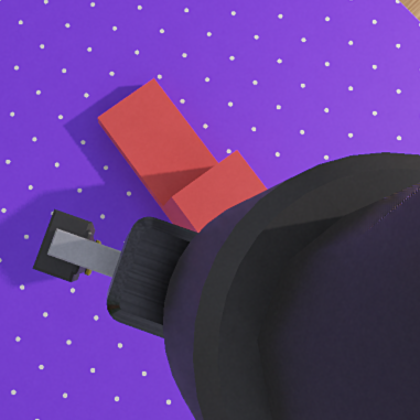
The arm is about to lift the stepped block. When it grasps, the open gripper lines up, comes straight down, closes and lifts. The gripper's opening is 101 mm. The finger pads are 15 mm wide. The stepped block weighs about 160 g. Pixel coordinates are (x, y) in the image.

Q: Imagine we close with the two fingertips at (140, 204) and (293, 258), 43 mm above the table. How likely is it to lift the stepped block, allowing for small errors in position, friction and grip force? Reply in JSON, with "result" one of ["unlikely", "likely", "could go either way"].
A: {"result": "could go either way"}
